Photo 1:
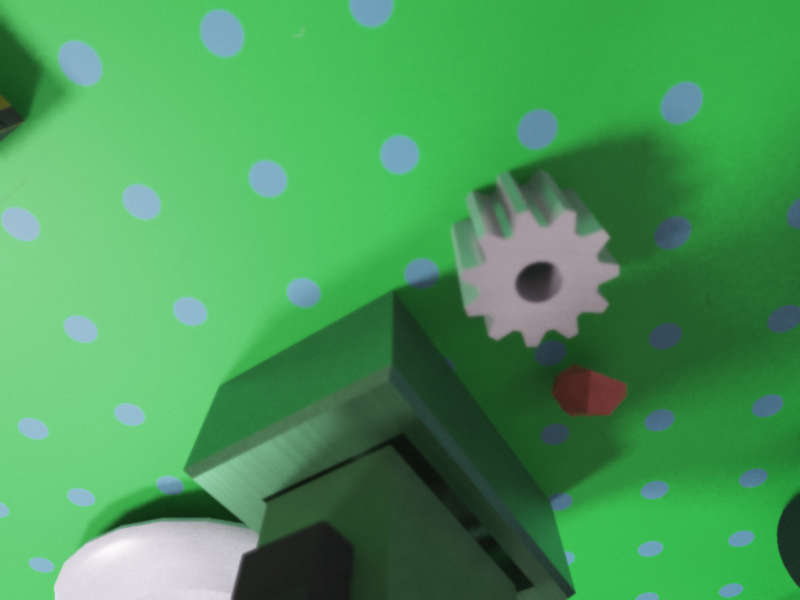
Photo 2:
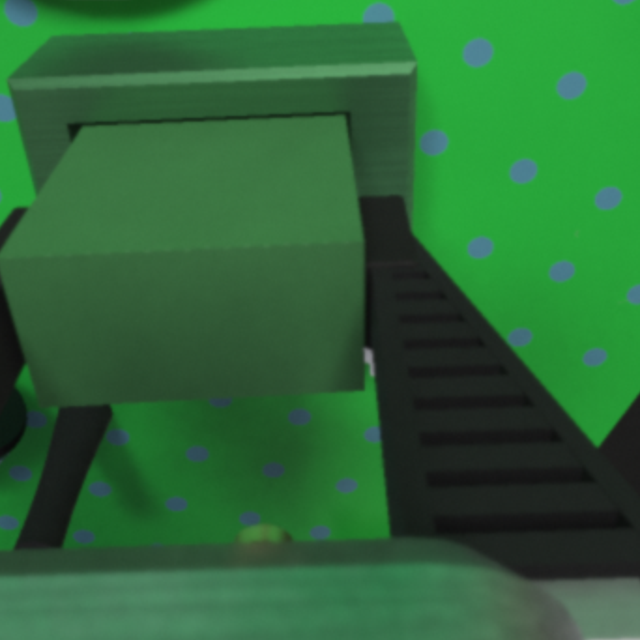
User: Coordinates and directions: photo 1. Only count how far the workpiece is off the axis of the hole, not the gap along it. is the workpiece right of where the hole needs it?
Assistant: no

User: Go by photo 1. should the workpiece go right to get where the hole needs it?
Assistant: yes
